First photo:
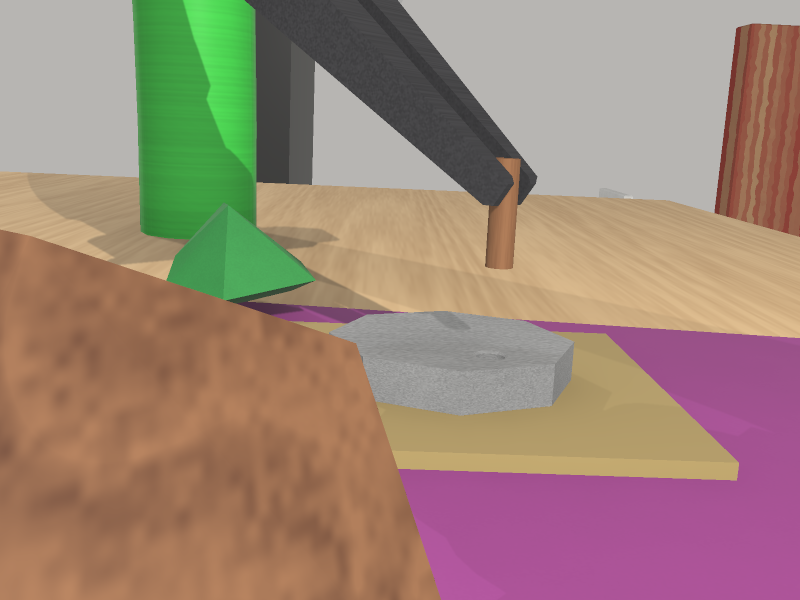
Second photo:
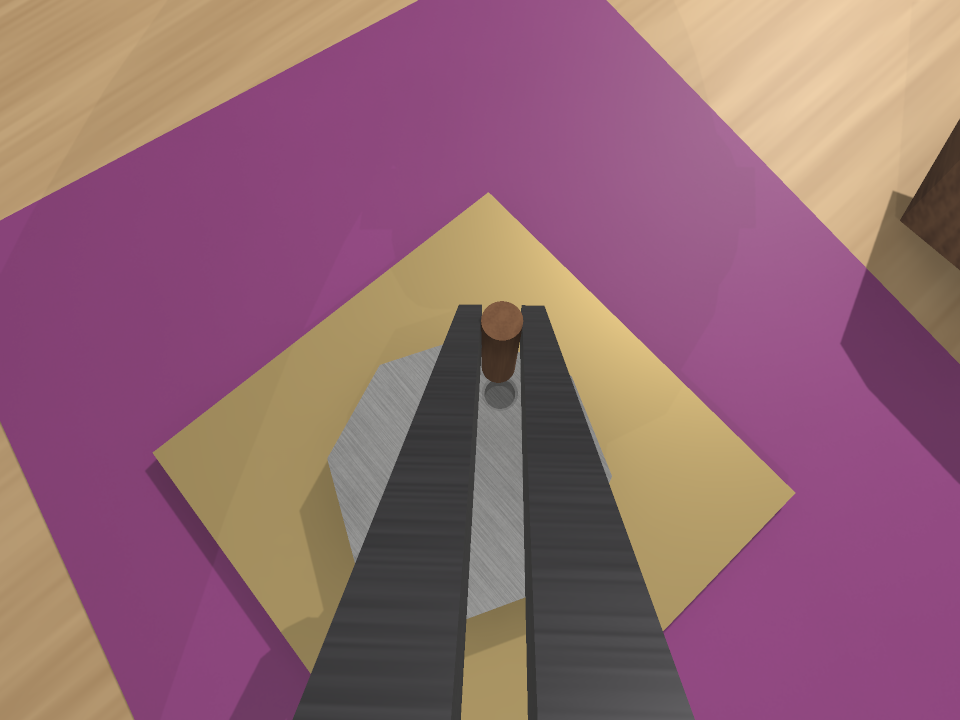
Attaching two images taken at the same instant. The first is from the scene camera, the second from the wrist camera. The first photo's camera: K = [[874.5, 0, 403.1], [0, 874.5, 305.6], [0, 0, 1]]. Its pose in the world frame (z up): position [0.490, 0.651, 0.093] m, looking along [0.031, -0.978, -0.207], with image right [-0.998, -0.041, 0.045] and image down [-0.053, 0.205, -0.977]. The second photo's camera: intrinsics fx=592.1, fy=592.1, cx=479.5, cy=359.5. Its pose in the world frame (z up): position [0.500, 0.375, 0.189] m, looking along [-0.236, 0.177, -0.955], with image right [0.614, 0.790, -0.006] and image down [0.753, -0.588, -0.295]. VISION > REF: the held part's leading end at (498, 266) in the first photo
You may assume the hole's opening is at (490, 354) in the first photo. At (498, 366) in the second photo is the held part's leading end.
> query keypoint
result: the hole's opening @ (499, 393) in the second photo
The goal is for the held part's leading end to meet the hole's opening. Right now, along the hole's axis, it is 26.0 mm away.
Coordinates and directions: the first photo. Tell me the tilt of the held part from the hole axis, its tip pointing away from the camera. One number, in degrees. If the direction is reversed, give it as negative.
0
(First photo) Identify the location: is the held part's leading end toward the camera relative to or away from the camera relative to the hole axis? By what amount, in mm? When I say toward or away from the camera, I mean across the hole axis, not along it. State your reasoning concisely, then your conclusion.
The first photo: tip at (498, 266), hole at (490, 354)
The second photo: tip at (498, 366), hole at (499, 393)
Let g be the gap along the axis, d the offset away from the first photo's camera, and s the offset to the right in the first photo
s ≈ 0.6 mm
In the first photo it looks 25.3 mm out along the axis: 0.97 g + 0.26 d = 25.3
In the second photo it looks -1.0 mm across the axis (right is positive): -0.76 d - 0.65 s = -1.0
Solving: g = 25.9 mm, d = 0.8 mm
Answer: 0.8 mm away
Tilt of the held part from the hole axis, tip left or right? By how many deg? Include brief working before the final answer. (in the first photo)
Tip at (498, 266)
30 mm back along its center line: (506, 161)
If it were straight, that would be at (506, 161)
The difference has a component of 0.0 px left
At about 3.6 px/mm, that's 0.0 / 3.6 = 0.0 mm
Its upper end leans asin(0.0 / 30) = 0° that way
Answer: 0 deg
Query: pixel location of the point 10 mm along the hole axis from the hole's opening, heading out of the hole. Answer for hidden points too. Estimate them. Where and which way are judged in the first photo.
(493, 321)
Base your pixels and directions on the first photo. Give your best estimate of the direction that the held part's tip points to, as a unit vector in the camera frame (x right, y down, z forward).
[-0.05, 0.98, 0.21]
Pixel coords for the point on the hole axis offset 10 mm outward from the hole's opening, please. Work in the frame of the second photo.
(500, 384)
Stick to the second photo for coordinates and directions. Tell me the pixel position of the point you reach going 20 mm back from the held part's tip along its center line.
(500, 339)
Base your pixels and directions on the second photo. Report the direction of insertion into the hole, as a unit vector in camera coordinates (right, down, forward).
[0.01, 0.30, 0.96]
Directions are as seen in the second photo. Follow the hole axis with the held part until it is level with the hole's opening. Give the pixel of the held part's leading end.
(496, 393)
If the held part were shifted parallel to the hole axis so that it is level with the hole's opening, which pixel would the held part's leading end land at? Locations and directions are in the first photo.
(492, 354)
